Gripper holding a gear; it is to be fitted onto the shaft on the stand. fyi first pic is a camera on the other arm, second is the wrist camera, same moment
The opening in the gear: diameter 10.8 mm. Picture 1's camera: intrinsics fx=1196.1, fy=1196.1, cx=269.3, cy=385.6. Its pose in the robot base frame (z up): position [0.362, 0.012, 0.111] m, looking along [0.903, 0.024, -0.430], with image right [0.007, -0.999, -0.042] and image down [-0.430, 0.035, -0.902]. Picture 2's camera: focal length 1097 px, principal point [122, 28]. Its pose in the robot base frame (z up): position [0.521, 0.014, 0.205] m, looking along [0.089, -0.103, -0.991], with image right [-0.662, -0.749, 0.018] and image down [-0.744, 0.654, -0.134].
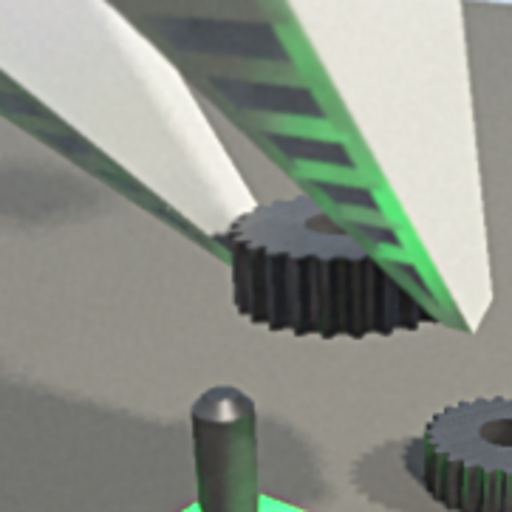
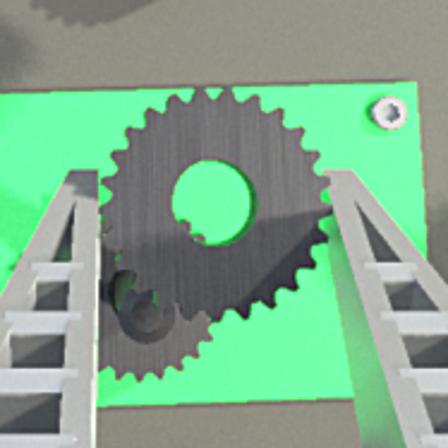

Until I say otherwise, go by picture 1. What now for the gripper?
Shift the gear 16.9 mm left and 6.6 mm toward the camera. Then slide it straight on.
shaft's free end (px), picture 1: [221, 393]
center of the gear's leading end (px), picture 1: [347, 296]
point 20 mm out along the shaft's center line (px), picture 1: [212, 247]
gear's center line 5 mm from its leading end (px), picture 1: [347, 260]
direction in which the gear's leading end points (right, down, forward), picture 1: [0.05, 0.91, 0.41]
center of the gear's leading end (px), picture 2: [209, 202]
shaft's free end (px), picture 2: [147, 315]
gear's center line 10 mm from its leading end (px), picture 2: [215, 202]
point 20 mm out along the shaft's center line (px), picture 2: [153, 335]
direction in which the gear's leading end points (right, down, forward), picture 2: [0.00, 0.14, 0.99]
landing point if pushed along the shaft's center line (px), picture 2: [202, 200]
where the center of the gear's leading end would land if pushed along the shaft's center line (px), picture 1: [348, 367]

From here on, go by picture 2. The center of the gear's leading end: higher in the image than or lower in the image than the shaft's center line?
higher

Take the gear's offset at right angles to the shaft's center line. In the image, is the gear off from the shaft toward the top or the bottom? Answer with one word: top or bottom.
top
